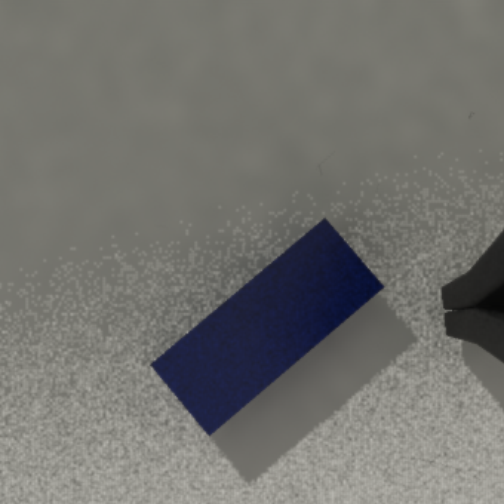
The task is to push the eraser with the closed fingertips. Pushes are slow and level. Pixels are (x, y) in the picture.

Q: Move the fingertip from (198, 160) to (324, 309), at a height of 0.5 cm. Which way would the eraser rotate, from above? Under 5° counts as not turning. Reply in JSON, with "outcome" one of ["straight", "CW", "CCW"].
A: {"outcome": "CW"}
